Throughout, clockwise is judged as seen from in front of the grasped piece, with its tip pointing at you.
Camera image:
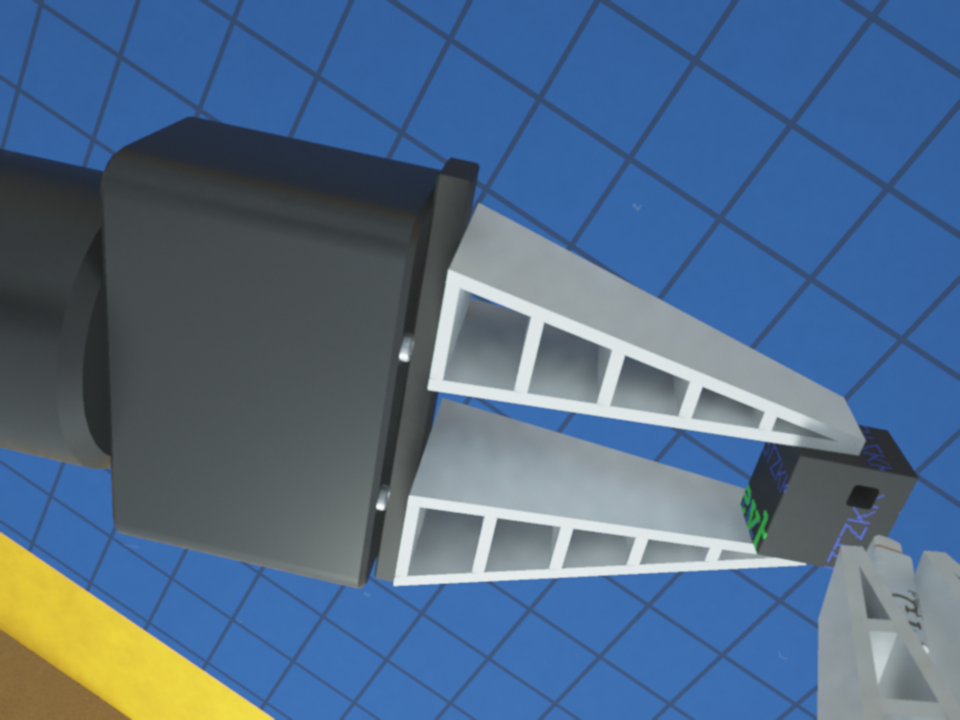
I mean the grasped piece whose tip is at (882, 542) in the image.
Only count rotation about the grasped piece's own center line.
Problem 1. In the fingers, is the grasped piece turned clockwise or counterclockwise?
counterclockwise
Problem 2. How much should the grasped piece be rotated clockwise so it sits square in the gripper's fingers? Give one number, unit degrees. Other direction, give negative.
8
